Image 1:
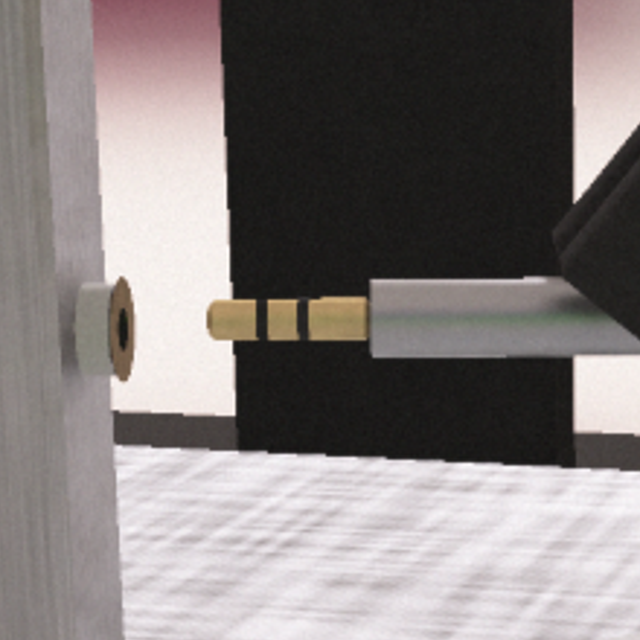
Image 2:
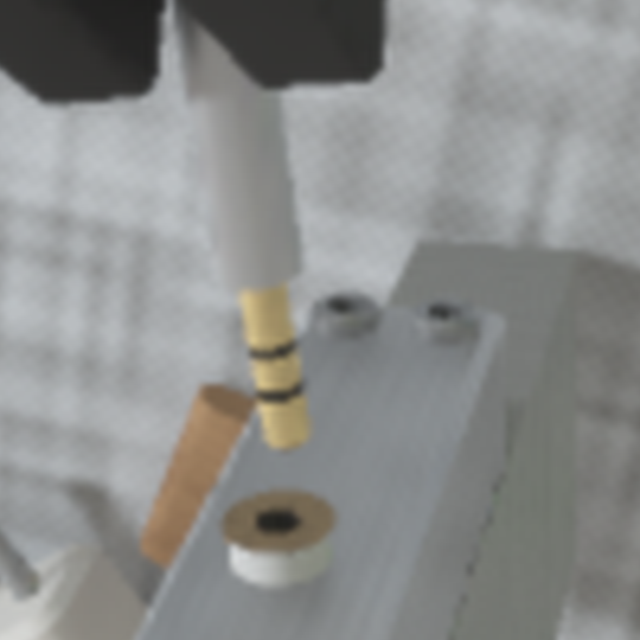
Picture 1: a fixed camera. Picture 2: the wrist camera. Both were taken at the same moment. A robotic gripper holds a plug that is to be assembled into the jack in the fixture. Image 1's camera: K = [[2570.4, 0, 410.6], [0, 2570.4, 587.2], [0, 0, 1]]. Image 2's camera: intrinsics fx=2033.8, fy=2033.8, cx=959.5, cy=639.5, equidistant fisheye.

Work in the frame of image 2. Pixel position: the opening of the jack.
(278, 521)

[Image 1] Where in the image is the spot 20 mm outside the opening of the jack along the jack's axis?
(351, 329)

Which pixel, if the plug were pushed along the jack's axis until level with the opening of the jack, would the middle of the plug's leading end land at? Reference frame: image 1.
(117, 320)

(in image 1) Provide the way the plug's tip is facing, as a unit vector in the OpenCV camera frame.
[-1.00, 0.01, 0.02]

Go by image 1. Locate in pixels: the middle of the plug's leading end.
(208, 320)

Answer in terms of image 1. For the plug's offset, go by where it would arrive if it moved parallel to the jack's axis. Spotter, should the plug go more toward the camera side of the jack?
No

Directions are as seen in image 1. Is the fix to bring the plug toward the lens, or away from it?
Away from the lens, 2.0 mm.

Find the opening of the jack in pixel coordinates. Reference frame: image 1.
(122, 329)

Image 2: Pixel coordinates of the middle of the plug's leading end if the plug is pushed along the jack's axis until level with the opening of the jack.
(296, 531)

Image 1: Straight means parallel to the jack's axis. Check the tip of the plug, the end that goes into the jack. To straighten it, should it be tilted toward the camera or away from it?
Away from it

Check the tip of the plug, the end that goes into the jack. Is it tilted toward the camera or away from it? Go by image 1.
Toward the camera

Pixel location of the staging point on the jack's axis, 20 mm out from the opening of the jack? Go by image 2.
(260, 289)

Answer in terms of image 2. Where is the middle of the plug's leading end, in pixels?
(289, 441)

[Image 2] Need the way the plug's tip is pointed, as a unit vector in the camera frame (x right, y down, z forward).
[-0.01, 0.82, 0.57]

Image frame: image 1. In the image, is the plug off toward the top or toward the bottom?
Top

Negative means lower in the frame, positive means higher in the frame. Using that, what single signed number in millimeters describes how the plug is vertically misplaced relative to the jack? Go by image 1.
+0.8 mm

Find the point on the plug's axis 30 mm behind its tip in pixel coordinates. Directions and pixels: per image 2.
(227, 61)

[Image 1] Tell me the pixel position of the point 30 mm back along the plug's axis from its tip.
(559, 317)

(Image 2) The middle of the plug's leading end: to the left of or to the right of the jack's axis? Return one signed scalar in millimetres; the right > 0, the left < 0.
1.4

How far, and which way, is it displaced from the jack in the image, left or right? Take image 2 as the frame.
1.4 mm right
